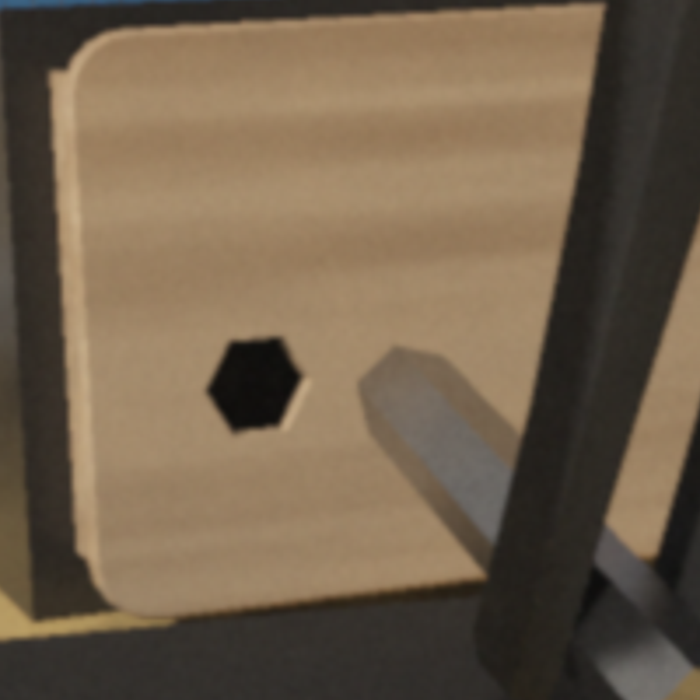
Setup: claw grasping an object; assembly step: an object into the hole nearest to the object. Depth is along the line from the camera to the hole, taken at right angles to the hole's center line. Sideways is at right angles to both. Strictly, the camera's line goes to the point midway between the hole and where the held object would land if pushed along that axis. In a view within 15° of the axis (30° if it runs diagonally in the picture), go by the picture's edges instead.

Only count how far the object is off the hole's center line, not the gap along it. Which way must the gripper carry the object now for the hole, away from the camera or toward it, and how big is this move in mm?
Toward the camera, 2.4 mm.

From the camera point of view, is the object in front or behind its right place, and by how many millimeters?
Behind, 2.4 mm

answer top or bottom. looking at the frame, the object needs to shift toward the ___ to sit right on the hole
bottom

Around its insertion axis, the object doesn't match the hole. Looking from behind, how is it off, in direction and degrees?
Clockwise by 17°

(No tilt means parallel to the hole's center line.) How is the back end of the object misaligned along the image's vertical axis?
Tilted down

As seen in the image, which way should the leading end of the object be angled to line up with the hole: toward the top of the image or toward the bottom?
bottom
